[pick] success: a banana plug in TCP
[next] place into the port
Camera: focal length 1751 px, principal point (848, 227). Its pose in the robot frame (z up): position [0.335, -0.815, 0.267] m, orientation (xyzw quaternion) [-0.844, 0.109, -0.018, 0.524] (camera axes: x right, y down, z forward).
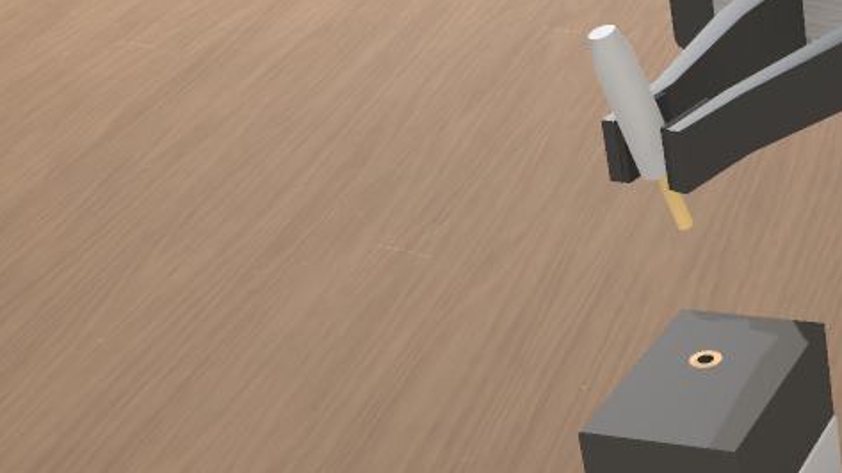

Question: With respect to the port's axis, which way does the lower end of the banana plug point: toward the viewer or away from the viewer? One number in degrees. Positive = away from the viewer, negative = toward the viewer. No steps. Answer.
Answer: 4
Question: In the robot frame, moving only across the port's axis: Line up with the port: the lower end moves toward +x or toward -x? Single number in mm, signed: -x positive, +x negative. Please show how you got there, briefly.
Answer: Move to the right ≈ 0.0 mm, along [1.00, -0.06, 0.00]
Move away from the viewer ≈ 0.6 mm, along [0.06, 1.00, 0.00]
x: 0.0 × 1.0 + 0.6 × 0.06 = 0.0 mm
Answer: 0.0
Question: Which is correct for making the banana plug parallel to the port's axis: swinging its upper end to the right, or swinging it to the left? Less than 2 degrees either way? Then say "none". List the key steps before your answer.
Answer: Lower end at (686, 227)
50 mm back along its center line: (612, 57)
If it were straight, that would be at (660, 40)
The difference has a component of 49.6 px to the left
At about 4.23 px/mm, that's 49.6 / 4.23 = 11.7 mm
Its upper end leans asin(11.7 / 50) = 14° that way, so its lower end points to the right
Answer: right
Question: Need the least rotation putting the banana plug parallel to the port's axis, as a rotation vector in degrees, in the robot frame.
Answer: [-3, 14, 0]
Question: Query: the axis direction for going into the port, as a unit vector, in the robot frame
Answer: [0.00, 0.00, -1.00]
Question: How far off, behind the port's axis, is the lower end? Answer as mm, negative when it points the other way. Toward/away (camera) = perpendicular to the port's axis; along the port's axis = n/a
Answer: -0.6
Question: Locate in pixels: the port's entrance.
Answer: (705, 359)
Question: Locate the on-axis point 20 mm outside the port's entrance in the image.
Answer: (696, 292)
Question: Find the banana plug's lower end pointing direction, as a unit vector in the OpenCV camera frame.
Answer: [0.30, 0.80, 0.51]
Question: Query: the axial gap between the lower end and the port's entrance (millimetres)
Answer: 39.2
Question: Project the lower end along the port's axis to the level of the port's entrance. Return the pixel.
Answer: (705, 360)
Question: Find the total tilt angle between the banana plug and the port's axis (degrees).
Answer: 14
